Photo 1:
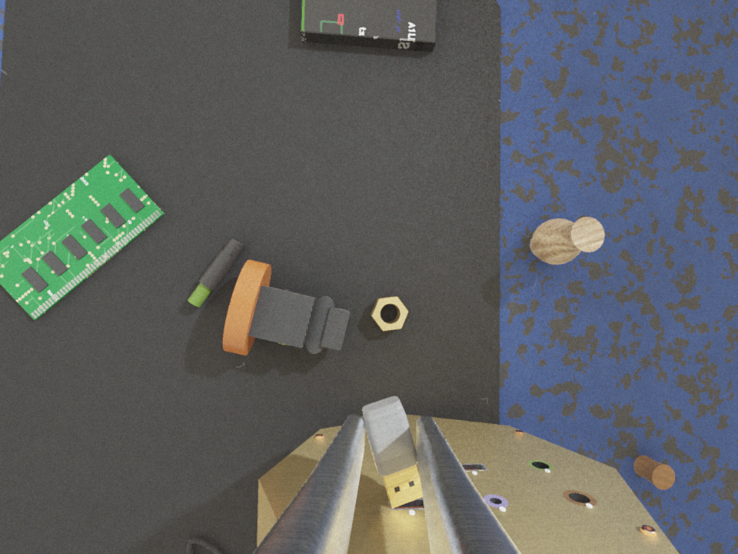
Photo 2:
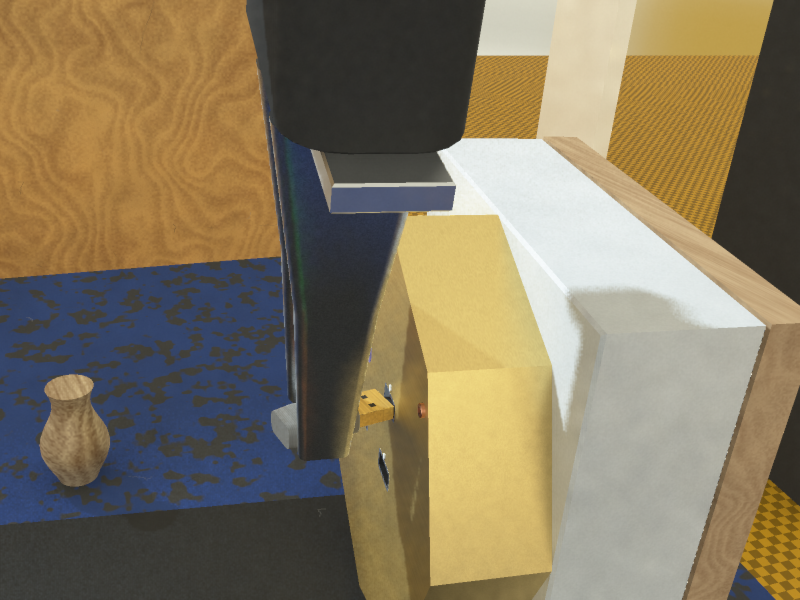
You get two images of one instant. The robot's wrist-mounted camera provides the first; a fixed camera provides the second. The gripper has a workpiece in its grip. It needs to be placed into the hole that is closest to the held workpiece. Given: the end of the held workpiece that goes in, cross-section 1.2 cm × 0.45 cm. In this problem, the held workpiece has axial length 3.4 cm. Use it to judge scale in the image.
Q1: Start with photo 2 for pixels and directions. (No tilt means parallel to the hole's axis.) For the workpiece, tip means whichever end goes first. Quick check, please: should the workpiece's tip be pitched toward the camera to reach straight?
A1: Yes

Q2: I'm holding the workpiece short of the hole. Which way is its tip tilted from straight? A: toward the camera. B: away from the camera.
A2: B

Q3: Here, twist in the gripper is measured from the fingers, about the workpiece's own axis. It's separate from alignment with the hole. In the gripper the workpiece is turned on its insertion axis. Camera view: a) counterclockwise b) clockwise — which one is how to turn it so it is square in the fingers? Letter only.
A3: b

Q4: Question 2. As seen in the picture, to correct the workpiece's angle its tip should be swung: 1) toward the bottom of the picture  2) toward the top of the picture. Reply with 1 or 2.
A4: 1

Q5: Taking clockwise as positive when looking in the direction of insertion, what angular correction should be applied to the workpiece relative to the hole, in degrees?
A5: 4.1°
